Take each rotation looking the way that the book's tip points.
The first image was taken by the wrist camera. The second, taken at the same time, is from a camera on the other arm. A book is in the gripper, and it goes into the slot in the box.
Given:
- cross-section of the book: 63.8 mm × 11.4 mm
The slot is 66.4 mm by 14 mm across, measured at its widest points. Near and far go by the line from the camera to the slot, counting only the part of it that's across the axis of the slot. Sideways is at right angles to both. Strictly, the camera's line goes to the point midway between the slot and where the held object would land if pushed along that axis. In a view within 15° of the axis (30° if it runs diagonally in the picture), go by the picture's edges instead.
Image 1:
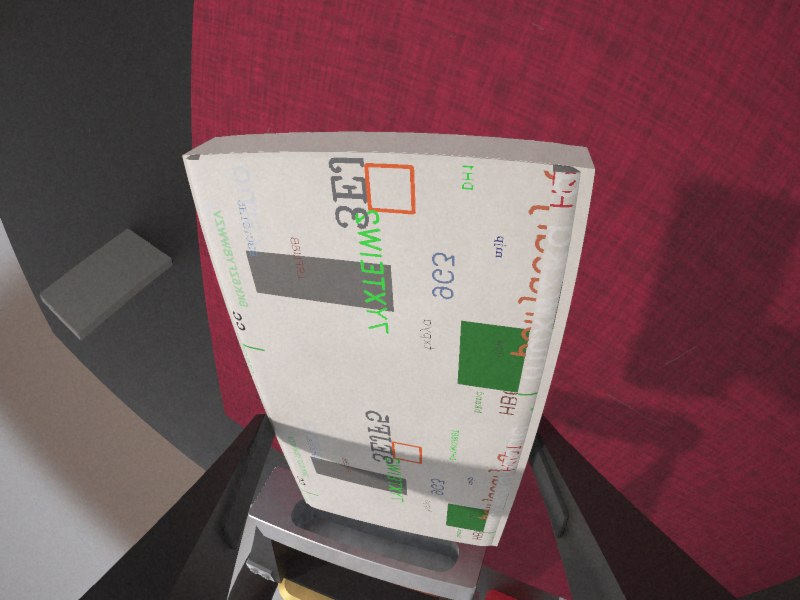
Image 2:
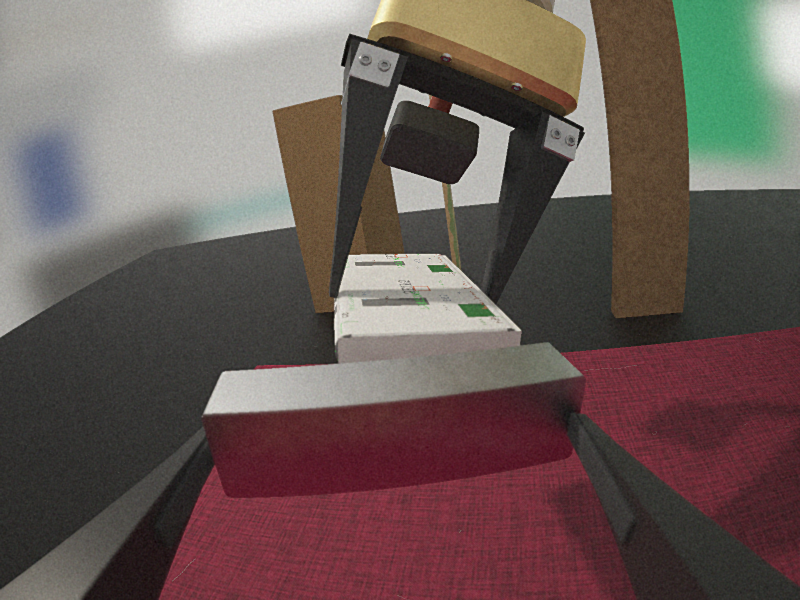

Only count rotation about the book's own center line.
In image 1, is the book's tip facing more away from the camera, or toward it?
away
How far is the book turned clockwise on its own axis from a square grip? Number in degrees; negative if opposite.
17.1
